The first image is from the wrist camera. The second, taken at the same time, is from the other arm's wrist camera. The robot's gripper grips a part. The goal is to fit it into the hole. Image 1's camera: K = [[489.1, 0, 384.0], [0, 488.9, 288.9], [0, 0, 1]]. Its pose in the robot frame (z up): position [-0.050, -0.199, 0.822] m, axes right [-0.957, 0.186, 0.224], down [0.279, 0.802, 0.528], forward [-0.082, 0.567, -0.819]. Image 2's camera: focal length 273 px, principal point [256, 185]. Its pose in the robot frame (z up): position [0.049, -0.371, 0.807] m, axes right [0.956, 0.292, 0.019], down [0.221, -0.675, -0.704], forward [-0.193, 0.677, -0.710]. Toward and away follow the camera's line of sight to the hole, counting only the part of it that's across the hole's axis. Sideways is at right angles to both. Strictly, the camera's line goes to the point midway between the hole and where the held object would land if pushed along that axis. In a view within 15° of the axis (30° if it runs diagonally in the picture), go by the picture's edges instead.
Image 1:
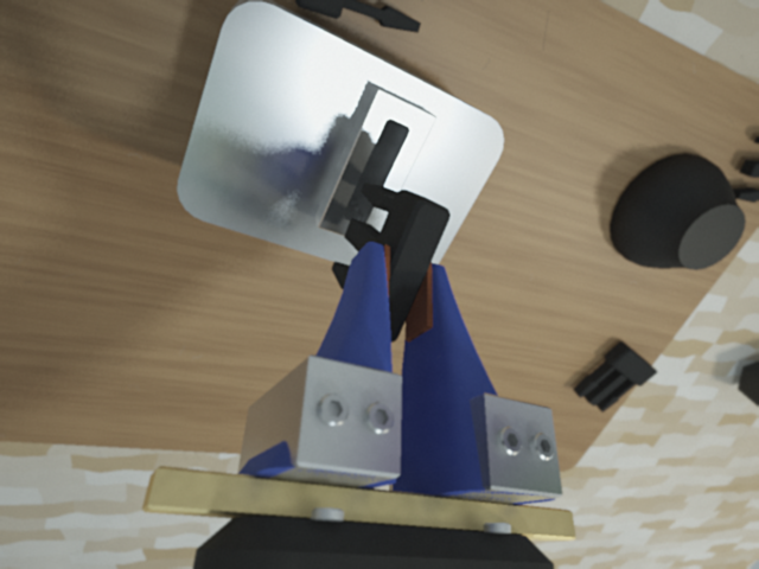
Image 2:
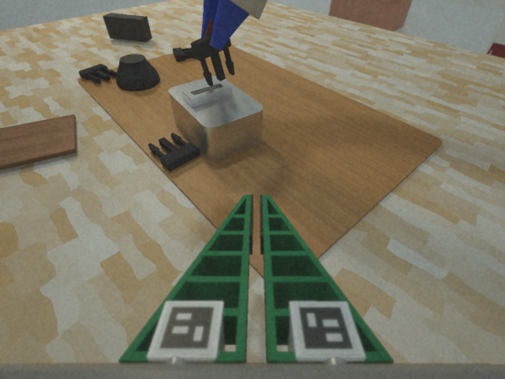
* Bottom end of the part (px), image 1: [357, 230]
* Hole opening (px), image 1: [375, 174]
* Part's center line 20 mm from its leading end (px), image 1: [378, 250]
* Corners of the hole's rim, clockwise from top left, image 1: [387, 116], [412, 128], [364, 226], [341, 217]
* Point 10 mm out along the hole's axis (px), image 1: [383, 186]
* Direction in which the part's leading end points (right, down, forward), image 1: [-0.34, -0.37, 0.87]
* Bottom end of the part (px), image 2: [221, 79]
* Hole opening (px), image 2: [207, 89]
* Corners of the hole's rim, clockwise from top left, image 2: [189, 91], [219, 83], [223, 86], [193, 95]
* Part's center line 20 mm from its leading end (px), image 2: [215, 59]
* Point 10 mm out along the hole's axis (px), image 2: [206, 79]
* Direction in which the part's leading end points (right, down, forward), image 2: [0.17, 0.63, 0.76]
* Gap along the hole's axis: 5.6 mm
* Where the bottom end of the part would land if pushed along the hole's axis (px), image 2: [221, 84]
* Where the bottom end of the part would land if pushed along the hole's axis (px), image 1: [353, 222]
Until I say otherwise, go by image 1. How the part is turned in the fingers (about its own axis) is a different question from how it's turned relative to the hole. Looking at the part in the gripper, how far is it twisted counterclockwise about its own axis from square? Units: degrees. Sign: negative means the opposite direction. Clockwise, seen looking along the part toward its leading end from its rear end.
0
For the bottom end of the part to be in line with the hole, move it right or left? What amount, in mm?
12.6 mm right
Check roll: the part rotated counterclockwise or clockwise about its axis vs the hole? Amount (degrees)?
0 degrees
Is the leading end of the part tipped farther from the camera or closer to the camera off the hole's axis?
Farther
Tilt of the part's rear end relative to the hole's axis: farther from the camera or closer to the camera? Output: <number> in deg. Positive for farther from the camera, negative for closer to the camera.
-6
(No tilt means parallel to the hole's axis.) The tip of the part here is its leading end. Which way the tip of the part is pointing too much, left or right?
It points too much to the left.
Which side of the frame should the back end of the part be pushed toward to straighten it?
Left
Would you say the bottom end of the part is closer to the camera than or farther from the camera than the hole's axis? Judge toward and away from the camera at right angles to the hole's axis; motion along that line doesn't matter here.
Farther
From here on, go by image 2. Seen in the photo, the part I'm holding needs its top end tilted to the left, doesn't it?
No
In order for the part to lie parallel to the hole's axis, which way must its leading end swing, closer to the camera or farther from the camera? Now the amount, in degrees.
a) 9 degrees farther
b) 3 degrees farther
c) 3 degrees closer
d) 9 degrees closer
c
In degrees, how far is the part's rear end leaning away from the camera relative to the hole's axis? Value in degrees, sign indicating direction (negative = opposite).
-3
